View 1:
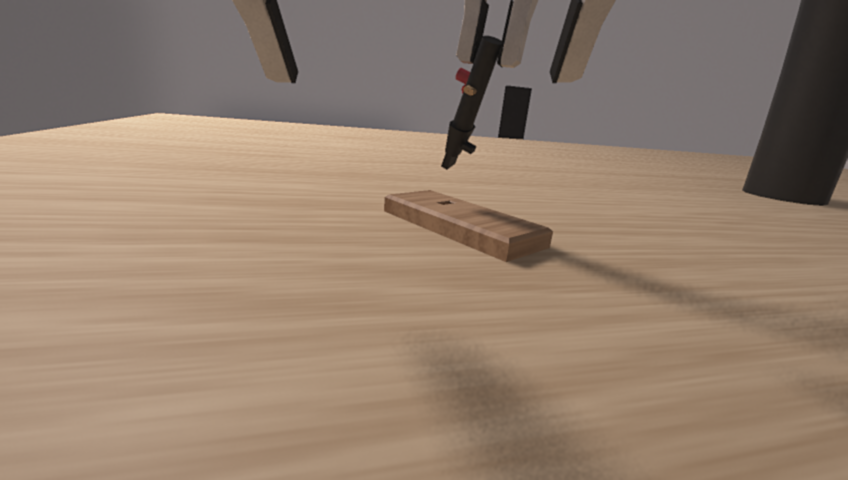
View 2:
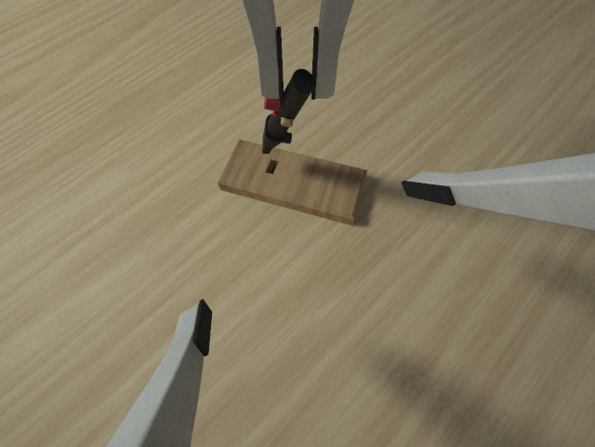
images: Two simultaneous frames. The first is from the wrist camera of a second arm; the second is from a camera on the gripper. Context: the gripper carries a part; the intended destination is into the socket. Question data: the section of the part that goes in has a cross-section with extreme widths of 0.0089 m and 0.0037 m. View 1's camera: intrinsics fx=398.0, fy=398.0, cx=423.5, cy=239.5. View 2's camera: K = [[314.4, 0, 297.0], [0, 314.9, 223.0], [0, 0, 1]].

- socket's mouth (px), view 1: (446, 202)
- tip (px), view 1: (448, 165)
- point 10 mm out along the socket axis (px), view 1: (448, 183)
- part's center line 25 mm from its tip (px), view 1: (463, 121)
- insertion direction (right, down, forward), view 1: [-0.09, 0.94, 0.33]
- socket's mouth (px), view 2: (272, 166)
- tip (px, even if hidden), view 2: (265, 146)
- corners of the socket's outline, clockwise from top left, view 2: (271, 159), (278, 160), (273, 173), (266, 172)
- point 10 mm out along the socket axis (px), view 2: (270, 156)
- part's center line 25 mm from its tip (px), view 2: (277, 126)
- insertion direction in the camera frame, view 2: [0.04, 0.42, 0.91]
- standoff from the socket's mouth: 0.019 m
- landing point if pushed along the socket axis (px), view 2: (270, 166)
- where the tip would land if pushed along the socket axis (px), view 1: (444, 202)
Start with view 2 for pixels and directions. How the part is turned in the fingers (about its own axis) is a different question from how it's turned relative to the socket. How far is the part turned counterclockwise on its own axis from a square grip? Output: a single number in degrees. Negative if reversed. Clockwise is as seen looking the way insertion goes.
-2
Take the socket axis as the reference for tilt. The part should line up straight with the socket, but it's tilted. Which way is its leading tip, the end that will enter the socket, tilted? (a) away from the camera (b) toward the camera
a
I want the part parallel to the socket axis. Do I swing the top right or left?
left
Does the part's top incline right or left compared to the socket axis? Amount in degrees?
17 deg right
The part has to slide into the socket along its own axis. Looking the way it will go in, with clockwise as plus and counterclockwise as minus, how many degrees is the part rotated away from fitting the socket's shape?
-18°
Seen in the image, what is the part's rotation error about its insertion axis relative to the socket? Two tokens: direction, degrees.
anticlockwise 18
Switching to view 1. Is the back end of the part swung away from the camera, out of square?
No
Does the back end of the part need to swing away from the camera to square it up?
Yes
